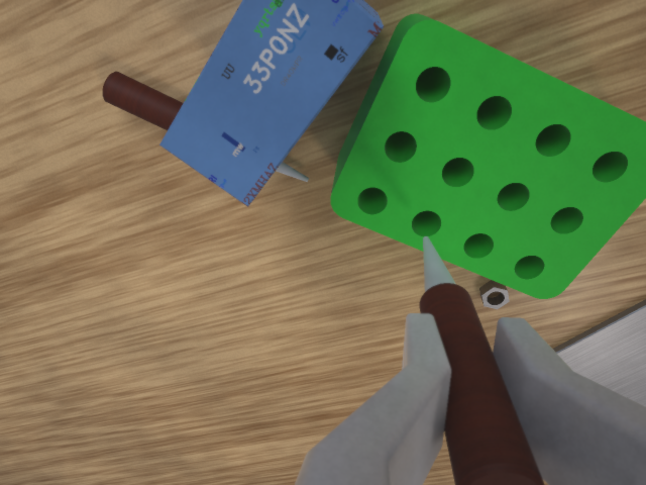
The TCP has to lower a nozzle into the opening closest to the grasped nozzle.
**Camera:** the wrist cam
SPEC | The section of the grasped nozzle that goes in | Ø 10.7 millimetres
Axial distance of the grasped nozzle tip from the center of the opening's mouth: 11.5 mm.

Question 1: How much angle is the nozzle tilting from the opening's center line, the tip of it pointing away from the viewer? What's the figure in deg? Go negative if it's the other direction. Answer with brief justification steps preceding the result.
If it were straight, the nozzle would be seen about 30° from end-on
It's seen about 28° from end-on
Its tail end leans 30 - 28 = 2° toward the viewer, so its tip points away from the viewer
Answer: 2
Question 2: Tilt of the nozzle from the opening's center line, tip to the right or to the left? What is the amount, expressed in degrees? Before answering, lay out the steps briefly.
Tip at [425, 238]
50 mm back along its center line: [451, 325]
If it were straight, that would be at [447, 332]
The difference has a component of 5.4 px to the right
At about 3.97 px/mm, that's 5.4 / 3.97 = 1.4 mm
Its tail end leans asin(1.4 / 50) = 2° that way, so its tip points to the left
Answer: 2 deg left
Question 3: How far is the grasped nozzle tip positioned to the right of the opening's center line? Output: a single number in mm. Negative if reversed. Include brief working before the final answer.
Tip at [425, 238], opening at [426, 224]
Gap along the axis ≈ 11.5 mm
Pushed straight in, it lands at [422, 224]
Its miss has a component of 3.9 px to the left
Scale that way ≈ 2.69 px/mm
Offset = 3.9 / 2.69 = 1.4 mm
Answer: -1.4
